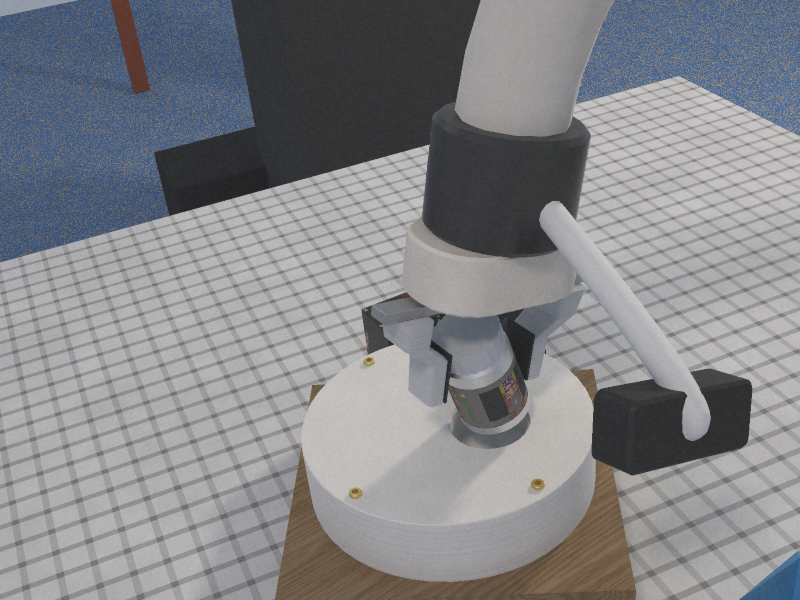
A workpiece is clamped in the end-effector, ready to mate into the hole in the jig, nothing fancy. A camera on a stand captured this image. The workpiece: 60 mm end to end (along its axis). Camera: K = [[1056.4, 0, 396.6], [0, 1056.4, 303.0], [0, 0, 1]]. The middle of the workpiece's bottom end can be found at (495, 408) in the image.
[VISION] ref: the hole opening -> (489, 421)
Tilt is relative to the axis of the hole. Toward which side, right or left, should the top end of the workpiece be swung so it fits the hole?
right
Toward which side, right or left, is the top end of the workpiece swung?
left
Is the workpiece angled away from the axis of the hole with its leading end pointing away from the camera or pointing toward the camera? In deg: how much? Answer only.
Away, 10°
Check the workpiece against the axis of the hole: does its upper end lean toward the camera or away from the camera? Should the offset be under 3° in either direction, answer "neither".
Toward
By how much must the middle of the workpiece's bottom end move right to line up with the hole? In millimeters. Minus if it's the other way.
-4
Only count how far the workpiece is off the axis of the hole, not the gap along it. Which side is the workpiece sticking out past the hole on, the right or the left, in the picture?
right
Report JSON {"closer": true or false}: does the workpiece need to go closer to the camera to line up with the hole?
{"closer": true}
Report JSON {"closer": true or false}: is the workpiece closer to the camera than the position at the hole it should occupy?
{"closer": false}
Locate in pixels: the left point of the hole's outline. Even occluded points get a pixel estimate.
(450, 423)
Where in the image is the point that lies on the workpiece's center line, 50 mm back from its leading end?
(470, 345)
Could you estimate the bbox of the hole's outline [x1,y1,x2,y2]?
[450, 397, 527, 447]
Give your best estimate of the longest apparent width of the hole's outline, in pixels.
77 px
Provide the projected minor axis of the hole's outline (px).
49 px
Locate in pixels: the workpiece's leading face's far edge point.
(493, 385)
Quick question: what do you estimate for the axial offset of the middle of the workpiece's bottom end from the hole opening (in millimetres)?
7 mm
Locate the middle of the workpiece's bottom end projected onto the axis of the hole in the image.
(488, 411)
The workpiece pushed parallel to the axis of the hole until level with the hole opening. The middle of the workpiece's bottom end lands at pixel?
(496, 418)
